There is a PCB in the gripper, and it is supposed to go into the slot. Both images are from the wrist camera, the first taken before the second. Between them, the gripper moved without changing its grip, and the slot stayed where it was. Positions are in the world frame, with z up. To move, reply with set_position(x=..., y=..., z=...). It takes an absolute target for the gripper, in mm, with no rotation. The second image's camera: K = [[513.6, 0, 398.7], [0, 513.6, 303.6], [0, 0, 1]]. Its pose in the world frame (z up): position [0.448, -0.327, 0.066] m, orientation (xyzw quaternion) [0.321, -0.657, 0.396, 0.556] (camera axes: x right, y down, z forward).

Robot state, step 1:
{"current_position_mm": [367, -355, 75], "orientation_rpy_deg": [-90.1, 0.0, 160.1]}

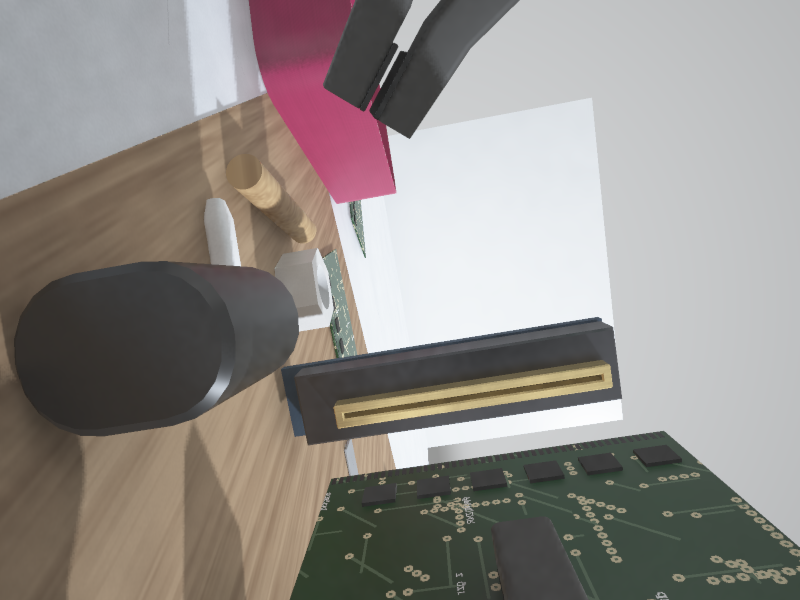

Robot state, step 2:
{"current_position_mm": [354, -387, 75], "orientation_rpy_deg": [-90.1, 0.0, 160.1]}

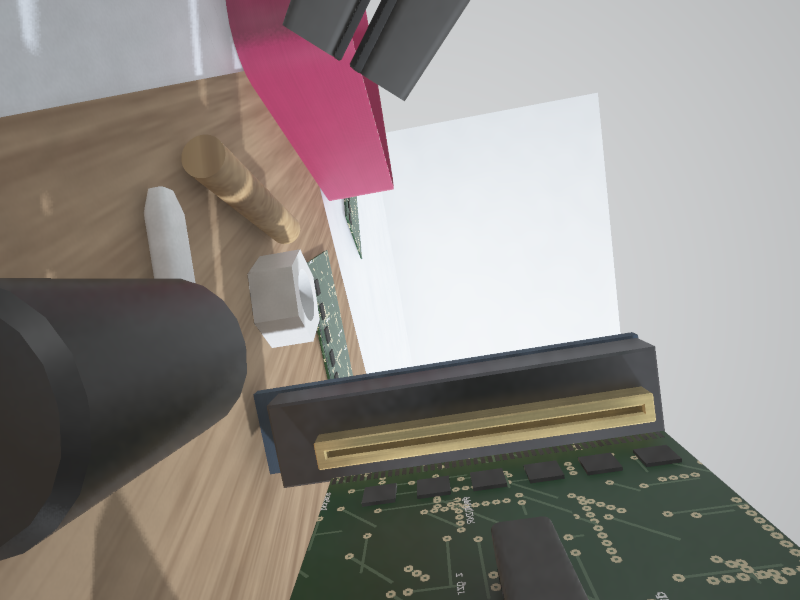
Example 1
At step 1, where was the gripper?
[367, -355, 75]

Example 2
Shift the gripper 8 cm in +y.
set_position(x=354, y=-307, z=75)
